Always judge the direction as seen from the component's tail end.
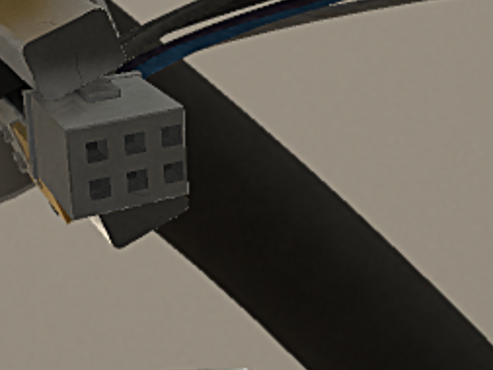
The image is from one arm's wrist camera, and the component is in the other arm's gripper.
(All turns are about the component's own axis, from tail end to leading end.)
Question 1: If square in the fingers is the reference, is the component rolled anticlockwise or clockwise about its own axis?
Anticlockwise

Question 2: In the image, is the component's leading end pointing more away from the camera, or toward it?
Toward

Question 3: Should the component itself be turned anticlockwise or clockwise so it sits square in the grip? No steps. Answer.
Clockwise
